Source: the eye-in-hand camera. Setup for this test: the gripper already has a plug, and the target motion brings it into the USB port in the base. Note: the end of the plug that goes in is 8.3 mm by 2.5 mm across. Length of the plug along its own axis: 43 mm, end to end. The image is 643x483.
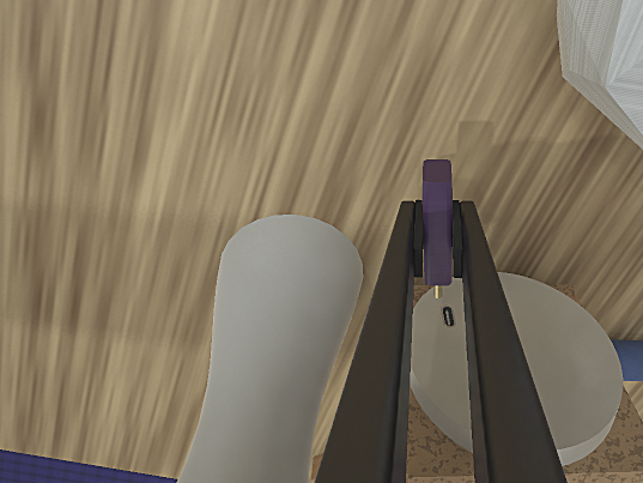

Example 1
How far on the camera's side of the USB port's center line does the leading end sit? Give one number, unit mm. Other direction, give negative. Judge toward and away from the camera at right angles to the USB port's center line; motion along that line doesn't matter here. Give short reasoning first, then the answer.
Leading end at [438, 289], USB port at [448, 316]
Gap along the axis ≈ 22.6 mm
Pushed straight in, it lands at [433, 341]
Its miss has a component of 26.8 px toward the camera
Scale that way ≈ 2.27 px/mm
Offset = 26.8 / 2.27 = 11.8 mm
Final answer: +11.8

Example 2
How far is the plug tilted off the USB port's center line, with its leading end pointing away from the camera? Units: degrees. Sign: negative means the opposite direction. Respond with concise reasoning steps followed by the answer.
If it were straight, the plug would be seen about 47° from end-on
It's seen about 45° from end-on
Its back end leans 47 - 45 = 2° toward the camera, so its leading end points away from the camera
Final answer: +2

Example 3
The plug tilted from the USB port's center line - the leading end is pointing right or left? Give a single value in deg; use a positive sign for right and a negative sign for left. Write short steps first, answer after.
Leading end at [438, 289]
30 mm back along its center line: [437, 210]
If it were straight, that would be at [445, 209]
The difference has a component of 8.2 px left
At about 3.49 px/mm, that's 8.2 / 3.49 = 2.3 mm
Its back end leans asin(2.3 / 30) = 4° that way, so its leading end points right
Final answer: +4

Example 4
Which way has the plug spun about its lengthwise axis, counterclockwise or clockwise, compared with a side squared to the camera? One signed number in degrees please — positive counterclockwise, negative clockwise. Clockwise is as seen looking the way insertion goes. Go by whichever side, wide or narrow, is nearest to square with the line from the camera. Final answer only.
0
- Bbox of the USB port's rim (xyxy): [442, 306, 454, 326]
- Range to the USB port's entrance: 18.3 cm
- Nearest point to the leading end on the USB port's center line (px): [453, 266]
